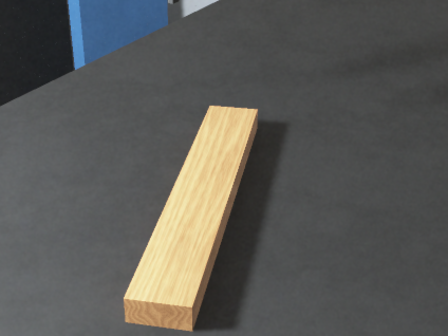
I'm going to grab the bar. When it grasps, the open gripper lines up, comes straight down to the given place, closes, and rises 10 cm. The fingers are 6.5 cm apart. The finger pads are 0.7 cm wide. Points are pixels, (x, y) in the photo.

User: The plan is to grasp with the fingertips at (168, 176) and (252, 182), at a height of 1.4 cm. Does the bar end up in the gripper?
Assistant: Yes
